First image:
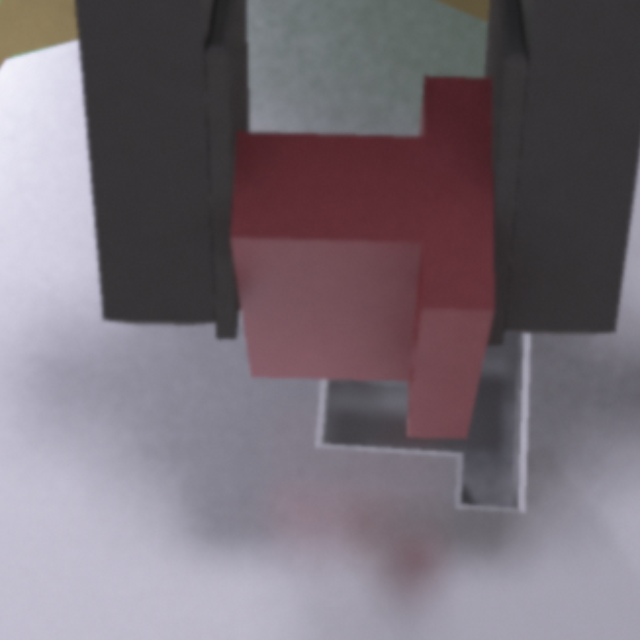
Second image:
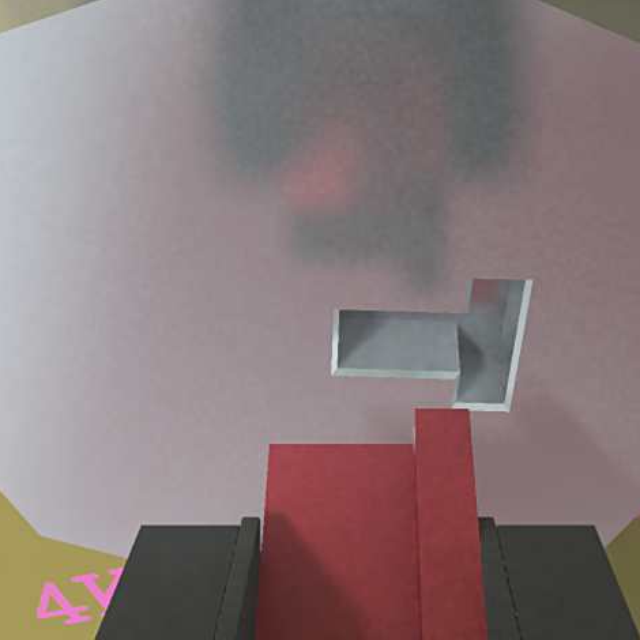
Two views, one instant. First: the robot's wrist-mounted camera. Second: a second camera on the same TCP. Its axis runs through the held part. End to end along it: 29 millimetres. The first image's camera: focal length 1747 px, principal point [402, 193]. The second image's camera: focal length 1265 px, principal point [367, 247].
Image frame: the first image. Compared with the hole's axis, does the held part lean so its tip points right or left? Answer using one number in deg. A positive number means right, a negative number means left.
0
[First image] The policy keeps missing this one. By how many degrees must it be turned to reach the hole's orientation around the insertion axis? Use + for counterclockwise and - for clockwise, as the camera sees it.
-3°
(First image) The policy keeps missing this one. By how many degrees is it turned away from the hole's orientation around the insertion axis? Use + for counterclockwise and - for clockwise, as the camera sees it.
3°
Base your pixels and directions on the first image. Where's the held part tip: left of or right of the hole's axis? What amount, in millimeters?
Left, 6 mm
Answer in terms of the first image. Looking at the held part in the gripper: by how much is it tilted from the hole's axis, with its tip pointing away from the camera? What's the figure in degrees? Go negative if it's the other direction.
0
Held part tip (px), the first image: [359, 333]
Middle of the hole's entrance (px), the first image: [423, 403]
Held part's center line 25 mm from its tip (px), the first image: [363, 210]
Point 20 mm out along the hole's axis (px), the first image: [433, 327]
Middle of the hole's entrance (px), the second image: [426, 346]
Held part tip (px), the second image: [367, 472]
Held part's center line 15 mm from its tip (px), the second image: [367, 615]
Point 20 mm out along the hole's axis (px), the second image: [434, 504]
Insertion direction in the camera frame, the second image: [0.00, -0.66, 0.75]
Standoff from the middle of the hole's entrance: 17 mm
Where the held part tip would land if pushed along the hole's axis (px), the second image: [367, 342]
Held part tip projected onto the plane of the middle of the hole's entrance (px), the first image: [358, 397]
